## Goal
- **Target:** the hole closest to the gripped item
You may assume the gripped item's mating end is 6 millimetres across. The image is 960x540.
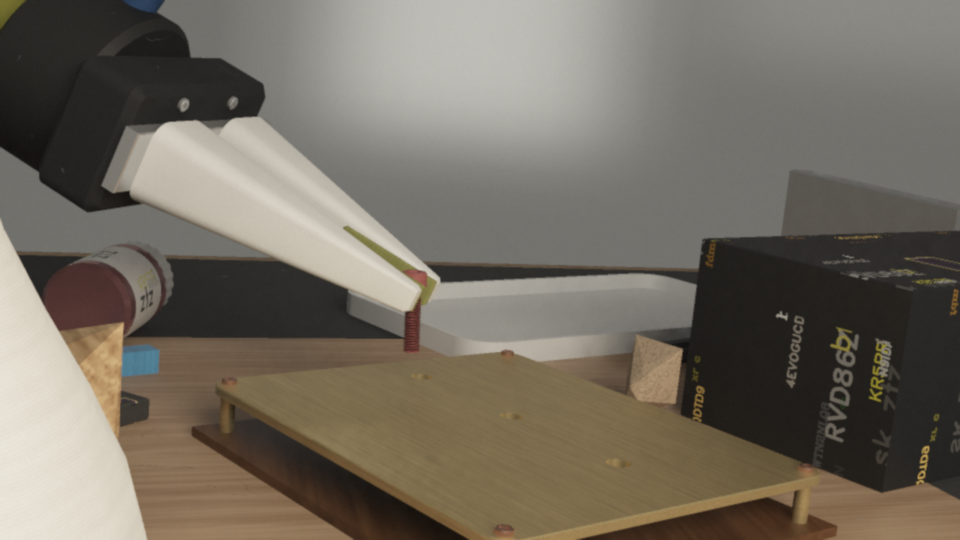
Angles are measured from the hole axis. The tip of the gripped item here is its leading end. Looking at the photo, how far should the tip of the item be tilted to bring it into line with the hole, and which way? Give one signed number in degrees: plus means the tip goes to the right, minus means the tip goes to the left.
-3°
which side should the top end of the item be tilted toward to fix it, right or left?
right
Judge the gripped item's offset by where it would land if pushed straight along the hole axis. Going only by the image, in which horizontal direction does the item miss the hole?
Leftward
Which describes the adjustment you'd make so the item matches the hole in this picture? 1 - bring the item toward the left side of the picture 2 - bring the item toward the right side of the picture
2
